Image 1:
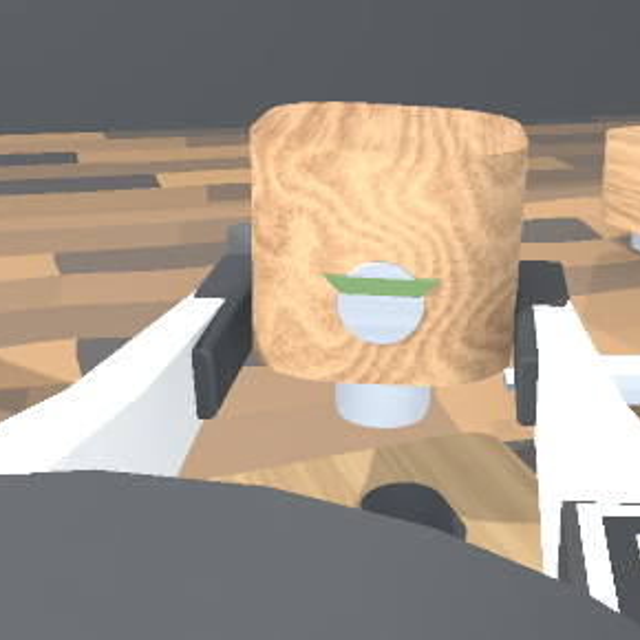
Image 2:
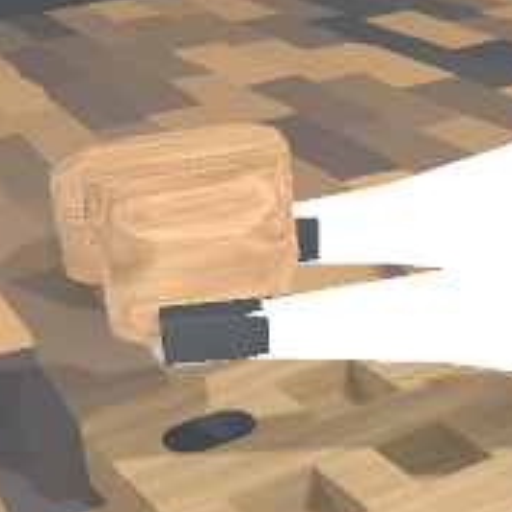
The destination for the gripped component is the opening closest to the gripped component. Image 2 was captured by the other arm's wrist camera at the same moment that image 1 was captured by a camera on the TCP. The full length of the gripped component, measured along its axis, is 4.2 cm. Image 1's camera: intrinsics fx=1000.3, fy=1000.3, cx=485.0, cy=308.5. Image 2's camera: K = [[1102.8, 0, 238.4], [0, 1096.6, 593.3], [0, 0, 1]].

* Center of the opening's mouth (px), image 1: (412, 517)
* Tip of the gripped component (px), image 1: (384, 396)
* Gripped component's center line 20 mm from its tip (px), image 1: (388, 272)
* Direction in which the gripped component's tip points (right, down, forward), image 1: [-0.07, 0.94, 0.33]
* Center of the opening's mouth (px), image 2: (209, 430)
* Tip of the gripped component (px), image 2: (208, 350)
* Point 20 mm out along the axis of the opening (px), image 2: (200, 353)
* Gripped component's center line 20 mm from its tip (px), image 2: (197, 260)
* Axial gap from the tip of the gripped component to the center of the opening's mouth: 22.6 mm
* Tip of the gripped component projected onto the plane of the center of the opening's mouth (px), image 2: (218, 439)
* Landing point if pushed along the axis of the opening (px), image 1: (385, 522)
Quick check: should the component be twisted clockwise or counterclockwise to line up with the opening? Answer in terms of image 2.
counterclockwise
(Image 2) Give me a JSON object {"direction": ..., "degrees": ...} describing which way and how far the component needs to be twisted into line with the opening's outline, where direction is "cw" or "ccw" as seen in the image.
{"direction": "ccw", "degrees": 22}
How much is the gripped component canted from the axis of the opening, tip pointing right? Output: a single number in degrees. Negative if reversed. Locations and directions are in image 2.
1
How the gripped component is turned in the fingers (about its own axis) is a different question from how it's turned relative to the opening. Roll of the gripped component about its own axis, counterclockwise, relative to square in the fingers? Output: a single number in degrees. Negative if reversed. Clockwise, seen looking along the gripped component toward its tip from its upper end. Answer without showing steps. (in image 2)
2
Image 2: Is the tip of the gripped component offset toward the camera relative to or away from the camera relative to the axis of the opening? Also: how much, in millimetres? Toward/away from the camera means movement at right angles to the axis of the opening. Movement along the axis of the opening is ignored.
4.2 mm toward
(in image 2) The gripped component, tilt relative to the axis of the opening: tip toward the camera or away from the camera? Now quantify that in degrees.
2 degrees toward
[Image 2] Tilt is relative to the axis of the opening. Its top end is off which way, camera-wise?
Away from the camera.
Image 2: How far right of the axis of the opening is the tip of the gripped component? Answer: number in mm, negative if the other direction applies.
1.8
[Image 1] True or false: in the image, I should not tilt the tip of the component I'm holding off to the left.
True
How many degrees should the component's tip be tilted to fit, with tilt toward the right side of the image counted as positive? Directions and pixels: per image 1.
2°
